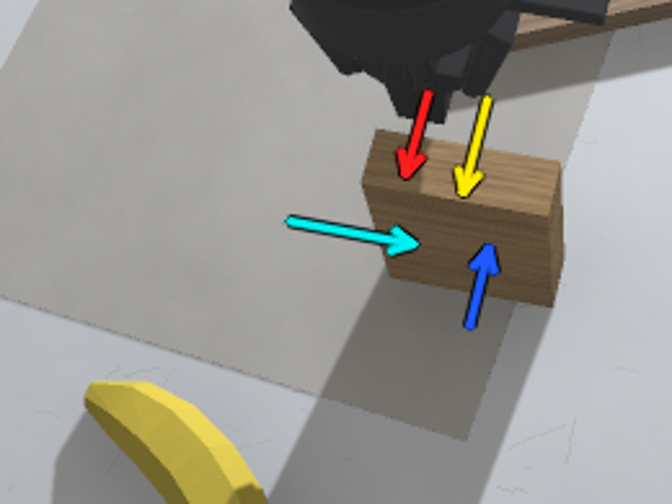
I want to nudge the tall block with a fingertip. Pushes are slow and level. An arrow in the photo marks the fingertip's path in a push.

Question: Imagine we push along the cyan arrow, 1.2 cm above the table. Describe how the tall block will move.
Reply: It slides along with almost no turn.
